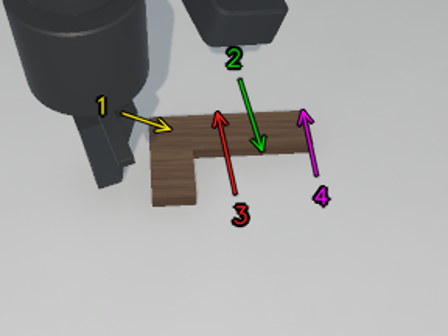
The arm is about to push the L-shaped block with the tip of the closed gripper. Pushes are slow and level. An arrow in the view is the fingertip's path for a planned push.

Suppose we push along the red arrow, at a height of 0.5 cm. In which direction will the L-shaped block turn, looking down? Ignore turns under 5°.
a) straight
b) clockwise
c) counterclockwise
c
